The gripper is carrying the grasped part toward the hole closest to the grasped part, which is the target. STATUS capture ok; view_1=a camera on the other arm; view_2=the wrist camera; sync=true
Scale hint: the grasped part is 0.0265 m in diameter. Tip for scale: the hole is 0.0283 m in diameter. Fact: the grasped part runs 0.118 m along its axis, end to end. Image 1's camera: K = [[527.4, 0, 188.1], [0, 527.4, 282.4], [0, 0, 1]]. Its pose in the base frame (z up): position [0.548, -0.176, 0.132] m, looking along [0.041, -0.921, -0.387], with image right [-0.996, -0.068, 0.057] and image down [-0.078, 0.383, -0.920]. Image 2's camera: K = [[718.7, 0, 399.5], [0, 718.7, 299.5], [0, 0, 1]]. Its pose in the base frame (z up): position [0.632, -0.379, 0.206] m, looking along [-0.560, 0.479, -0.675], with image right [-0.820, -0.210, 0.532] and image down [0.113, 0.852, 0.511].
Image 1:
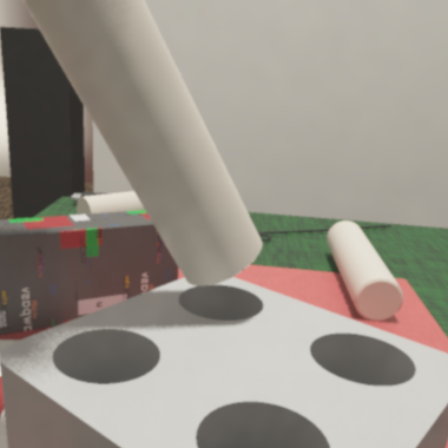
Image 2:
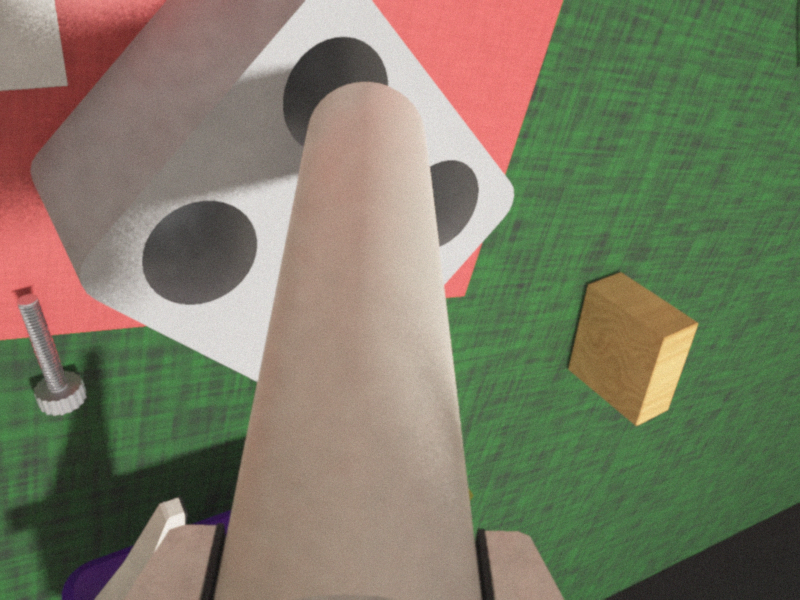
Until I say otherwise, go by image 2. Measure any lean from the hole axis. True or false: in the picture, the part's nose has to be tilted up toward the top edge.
False
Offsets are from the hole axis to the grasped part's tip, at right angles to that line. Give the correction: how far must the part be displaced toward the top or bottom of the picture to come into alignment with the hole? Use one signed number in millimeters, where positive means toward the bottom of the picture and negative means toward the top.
-4 mm
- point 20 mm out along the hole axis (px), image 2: (381, 127)
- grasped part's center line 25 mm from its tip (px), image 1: (187, 193)
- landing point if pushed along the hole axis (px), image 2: (334, 114)
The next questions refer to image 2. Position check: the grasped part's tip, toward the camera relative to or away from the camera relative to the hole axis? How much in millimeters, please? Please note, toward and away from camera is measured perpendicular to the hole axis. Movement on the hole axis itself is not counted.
away, 2 mm
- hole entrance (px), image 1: (220, 301)
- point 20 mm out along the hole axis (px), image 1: (225, 244)
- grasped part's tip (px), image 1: (224, 262)
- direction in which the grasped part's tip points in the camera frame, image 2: [-0.02, -0.60, 0.80]
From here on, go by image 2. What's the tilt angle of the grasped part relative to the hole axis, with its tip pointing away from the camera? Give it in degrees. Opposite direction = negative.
24
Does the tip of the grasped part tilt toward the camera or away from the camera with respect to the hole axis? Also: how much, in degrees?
away, 24 deg
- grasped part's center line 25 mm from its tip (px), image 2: (364, 191)
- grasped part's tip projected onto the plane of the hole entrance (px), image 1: (220, 306)
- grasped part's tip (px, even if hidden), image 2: (366, 138)
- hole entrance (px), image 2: (337, 98)
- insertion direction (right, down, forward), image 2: [-0.53, -0.51, 0.68]
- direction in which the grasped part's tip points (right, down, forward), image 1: [0.46, 0.78, 0.43]
